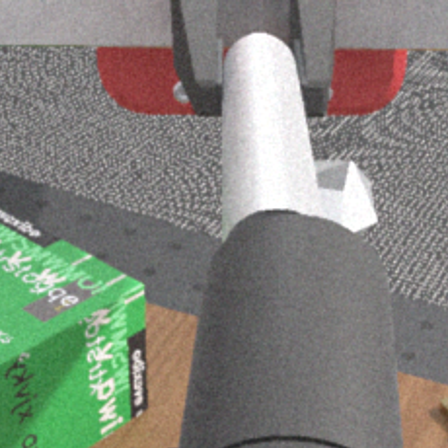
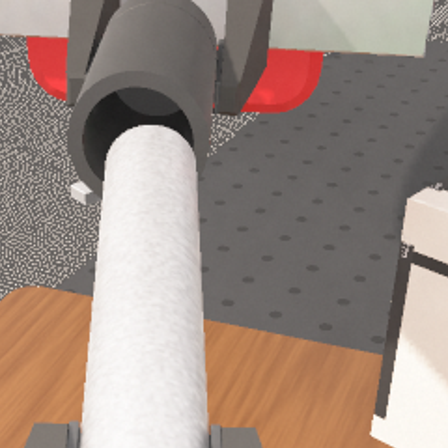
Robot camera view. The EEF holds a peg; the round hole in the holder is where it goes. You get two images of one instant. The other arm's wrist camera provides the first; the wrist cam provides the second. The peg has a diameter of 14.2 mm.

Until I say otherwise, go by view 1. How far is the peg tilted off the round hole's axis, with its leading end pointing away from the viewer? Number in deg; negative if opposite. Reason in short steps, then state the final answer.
Leading end at x=275, y=258
50 mm back along its center line: x=264, y=123
If it were straight, that would be at x=286, y=97
The difference has a component of 25.7 px away from the viewer
At about 5.73 px/mm, that's 25.7 / 5.73 = 4.5 mm
Its back end leans asin(4.5 / 50) = 5° that way, so its leading end points toward the viewer
=> -5
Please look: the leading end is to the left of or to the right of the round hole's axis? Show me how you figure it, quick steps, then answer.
Leading end at x=275, y=258, round hole at x=296, y=297
Gap along the axis ≈ 9.1 mm
Pushed straight in, it lands at x=273, y=297
Its miss has a component of 23.1 px to the left
Scale that way ≈ 8.01 px/mm
Offset = 23.1 / 8.01 = 2.9 mm
=> Left
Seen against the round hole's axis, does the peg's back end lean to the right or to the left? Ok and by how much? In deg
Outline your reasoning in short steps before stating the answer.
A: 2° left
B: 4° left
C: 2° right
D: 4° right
Leading end at x=275, y=258
50 mm back along its center line: x=264, y=123
If it were straight, that would be at x=286, y=97
The difference has a component of 21.1 px to the left
At about 5.91 px/mm, that's 21.1 / 5.91 = 3.6 mm
Its back end leans asin(3.6 / 50) = 4° that way, so its leading end points to the right
=> B
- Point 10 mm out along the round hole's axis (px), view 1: x=297, y=254
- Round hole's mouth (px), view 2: x=137, y=143
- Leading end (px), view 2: x=150, y=167
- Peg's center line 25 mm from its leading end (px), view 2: x=148, y=257
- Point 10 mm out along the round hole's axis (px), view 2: x=131, y=168
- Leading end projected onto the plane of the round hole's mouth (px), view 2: x=155, y=145
